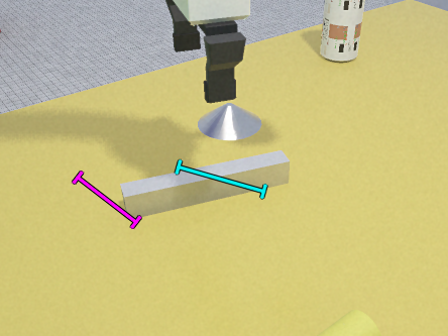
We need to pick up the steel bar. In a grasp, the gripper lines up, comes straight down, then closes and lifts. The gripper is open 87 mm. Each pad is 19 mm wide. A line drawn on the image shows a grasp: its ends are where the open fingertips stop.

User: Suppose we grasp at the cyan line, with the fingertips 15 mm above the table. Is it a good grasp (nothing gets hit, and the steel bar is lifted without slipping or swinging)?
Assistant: Yes.
